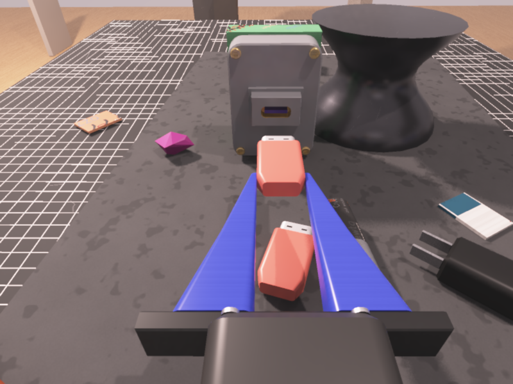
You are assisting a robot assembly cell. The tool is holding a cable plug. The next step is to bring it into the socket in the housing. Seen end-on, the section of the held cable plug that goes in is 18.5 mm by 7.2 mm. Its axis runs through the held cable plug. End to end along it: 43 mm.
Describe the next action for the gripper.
It's lined up and straight, so slide it straight in.
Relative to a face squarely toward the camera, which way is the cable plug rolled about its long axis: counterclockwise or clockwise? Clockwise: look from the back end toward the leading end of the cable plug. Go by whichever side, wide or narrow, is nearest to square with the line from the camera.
Clockwise
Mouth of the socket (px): (276, 112)
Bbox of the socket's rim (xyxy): [261, 106, 291, 117]
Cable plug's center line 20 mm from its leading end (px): (279, 161)
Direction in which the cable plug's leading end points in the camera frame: [0.01, -0.62, 0.78]
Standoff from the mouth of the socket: 36.4 mm
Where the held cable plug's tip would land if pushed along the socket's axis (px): (276, 112)
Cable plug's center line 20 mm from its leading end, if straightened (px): (279, 161)
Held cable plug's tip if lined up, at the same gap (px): (278, 141)
